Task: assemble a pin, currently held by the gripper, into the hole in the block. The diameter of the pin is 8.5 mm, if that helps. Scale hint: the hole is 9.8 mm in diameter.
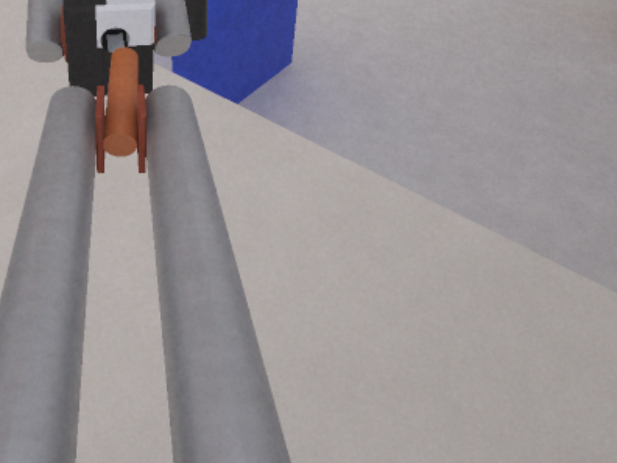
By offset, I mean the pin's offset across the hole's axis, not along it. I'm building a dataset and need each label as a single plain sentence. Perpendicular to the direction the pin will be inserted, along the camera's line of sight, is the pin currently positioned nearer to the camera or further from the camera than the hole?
It is positioned further from the camera.
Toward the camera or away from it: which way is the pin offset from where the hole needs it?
Away
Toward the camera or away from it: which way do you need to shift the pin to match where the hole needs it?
Toward
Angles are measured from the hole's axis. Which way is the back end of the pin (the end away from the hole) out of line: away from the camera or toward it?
Away from the camera
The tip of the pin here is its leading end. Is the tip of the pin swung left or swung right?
It's swung right.
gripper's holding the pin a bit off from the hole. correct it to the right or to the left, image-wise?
to the left
